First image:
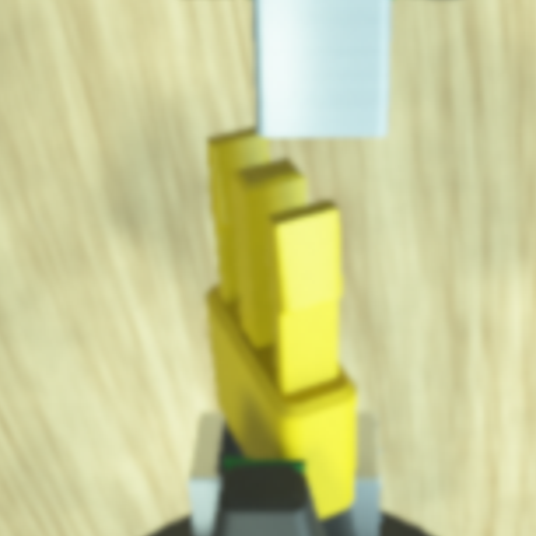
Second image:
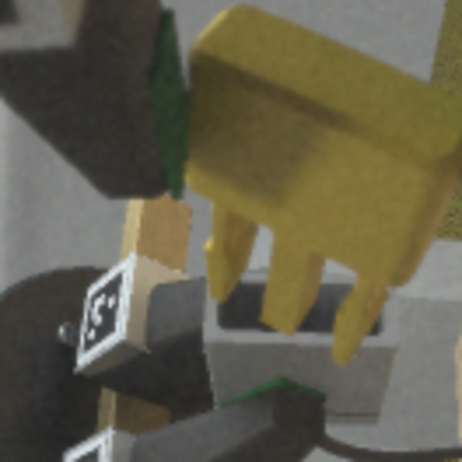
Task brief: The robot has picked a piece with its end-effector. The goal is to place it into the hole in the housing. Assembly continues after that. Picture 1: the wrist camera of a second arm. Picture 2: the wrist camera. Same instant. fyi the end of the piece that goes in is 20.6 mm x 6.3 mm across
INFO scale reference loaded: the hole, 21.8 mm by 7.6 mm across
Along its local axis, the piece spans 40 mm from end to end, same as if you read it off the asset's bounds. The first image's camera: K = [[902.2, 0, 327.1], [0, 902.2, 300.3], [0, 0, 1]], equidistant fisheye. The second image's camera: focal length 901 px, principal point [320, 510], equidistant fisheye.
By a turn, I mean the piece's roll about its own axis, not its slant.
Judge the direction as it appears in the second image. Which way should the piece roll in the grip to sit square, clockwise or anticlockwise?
Anticlockwise

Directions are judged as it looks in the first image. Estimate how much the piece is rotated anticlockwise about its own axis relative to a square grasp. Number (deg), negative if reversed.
+26

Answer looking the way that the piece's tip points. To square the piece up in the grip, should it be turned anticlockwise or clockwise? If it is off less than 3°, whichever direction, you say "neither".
Anticlockwise
